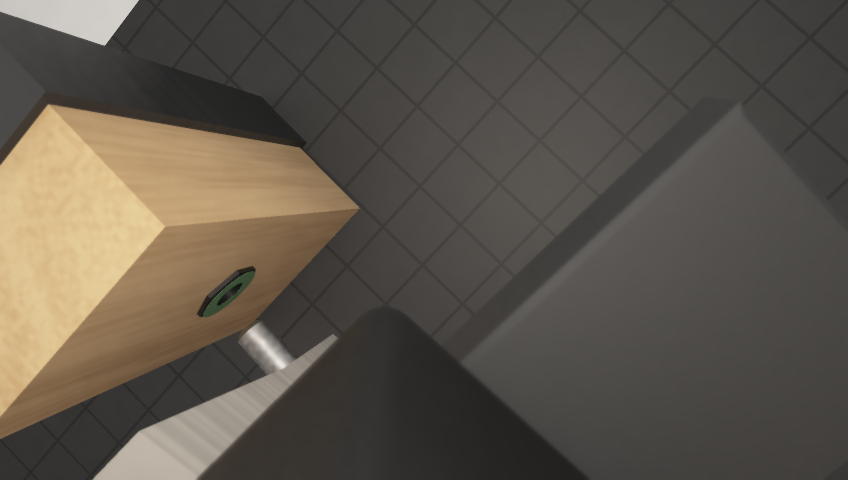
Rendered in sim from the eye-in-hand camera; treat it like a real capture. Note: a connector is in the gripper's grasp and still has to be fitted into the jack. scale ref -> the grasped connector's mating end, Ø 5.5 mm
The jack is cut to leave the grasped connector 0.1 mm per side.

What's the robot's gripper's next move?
Move the connector 2 mm to the right and 6 mm away from the viewer. Then push it straight in.
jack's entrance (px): (229, 294)
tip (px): (248, 328)
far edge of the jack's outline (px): (232, 296)
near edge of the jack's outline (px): (227, 291)
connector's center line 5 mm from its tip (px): (268, 350)
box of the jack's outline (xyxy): [216, 282, 242, 305]
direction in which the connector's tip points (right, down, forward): [-0.69, -0.72, 0.10]
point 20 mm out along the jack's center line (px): (308, 376)
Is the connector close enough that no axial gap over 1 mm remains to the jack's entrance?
no
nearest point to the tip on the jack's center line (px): (259, 325)
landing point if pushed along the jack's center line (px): (216, 294)
